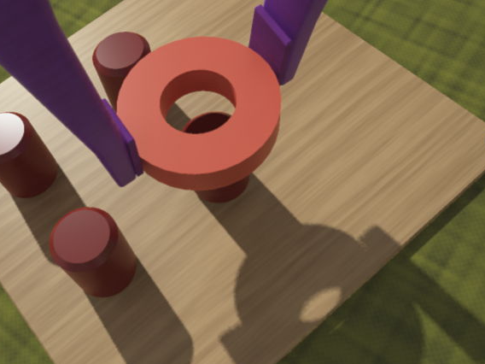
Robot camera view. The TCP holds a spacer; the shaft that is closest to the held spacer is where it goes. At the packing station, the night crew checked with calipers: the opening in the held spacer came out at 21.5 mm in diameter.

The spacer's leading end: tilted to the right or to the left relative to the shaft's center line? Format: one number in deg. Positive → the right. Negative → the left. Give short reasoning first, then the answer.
Leading end at (201, 121)
10 mm back along its center line: (197, 101)
If it were straight, that would be at (196, 99)
The difference has a component of 0.9 px to the right
At about 3.61 px/mm, that's 0.9 / 3.61 = 0.2 mm
Its top leans asin(0.2 / 10) = 1° that way, so its leading end points to the left
=> -1
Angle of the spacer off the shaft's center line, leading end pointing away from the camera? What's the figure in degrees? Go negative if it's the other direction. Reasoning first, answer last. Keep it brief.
Leading end at (201, 121)
10 mm back along its center line: (197, 101)
If it were straight, that would be at (196, 99)
The difference has a component of 1.4 px nearer to the camera
At about 2.86 px/mm, that's 1.4 / 2.86 = 0.5 mm
Its top leans asin(0.5 / 10) = 3° that way, so its leading end points further from the camera
=> 3
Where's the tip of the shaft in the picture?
(212, 134)
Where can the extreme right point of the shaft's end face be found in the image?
(238, 129)
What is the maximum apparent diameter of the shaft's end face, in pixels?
54
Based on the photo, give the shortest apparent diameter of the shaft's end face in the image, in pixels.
45
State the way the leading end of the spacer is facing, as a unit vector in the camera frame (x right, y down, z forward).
[0.10, 0.42, 0.90]
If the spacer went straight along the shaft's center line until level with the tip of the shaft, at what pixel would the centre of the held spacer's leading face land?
(204, 139)
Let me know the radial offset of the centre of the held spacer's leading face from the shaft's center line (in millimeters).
2.8
